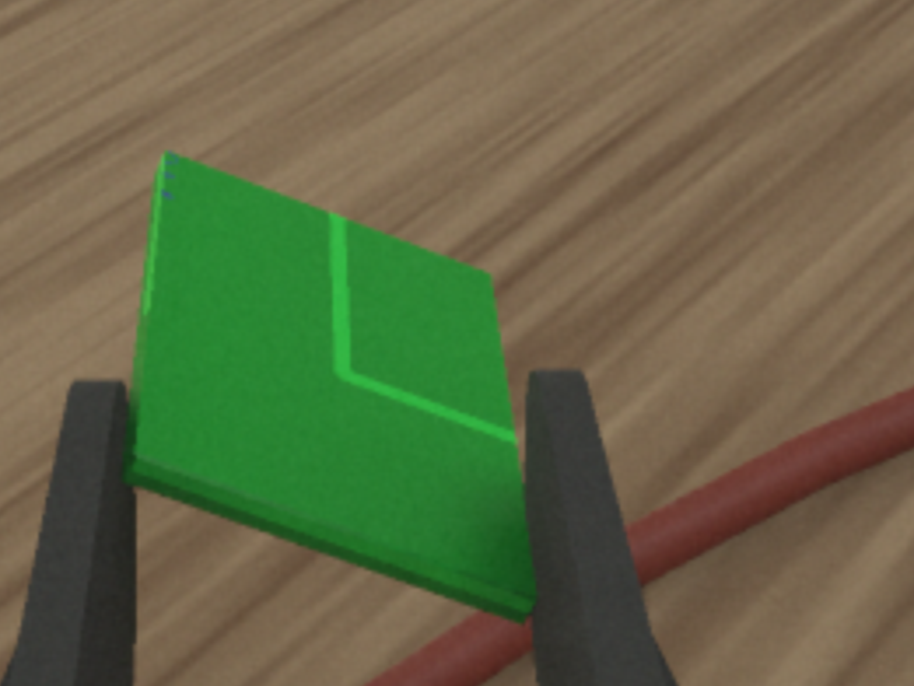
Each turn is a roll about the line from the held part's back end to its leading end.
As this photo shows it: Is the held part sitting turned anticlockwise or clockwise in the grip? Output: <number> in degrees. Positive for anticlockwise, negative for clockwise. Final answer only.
-25
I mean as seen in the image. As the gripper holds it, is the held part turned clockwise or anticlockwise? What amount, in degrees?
clockwise, 25°
